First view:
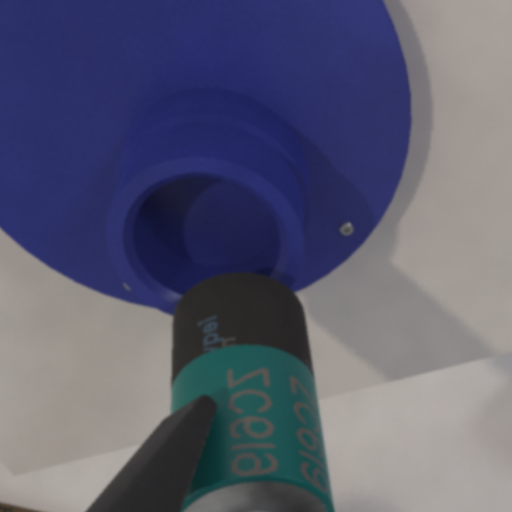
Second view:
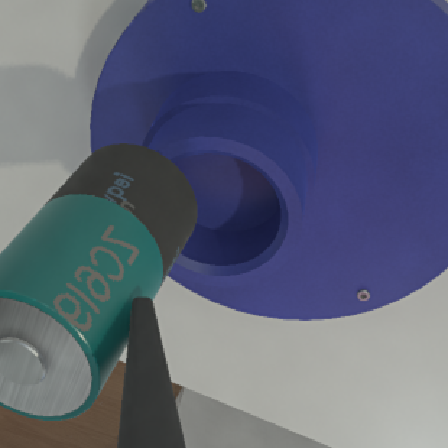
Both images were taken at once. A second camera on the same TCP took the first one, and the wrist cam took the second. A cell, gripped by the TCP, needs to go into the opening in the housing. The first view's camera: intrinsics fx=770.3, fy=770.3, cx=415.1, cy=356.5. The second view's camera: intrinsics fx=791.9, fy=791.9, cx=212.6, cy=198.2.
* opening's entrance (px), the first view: (207, 246)
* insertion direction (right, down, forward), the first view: [-0.13, -0.63, 0.76]
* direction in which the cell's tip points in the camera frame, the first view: [-0.20, -0.70, 0.68]
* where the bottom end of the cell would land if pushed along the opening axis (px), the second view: (141, 189)
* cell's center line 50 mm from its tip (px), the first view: (250, 481)
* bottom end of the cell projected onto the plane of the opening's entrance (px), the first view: (241, 309)
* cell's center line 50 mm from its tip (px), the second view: (46, 323)
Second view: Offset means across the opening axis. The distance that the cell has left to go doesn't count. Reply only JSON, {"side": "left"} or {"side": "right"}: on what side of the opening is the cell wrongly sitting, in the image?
{"side": "left"}
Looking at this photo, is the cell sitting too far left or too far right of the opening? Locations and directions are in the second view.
It's sitting too far left.
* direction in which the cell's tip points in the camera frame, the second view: [0.29, -0.50, 0.82]
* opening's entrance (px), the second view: (213, 216)
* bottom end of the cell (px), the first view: (240, 322)
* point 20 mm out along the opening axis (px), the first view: (200, 293)
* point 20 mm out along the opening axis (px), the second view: (200, 260)
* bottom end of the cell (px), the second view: (136, 200)
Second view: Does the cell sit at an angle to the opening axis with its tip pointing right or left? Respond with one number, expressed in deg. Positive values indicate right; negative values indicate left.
7
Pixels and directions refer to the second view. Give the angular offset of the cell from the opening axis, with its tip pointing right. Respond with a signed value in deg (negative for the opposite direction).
7
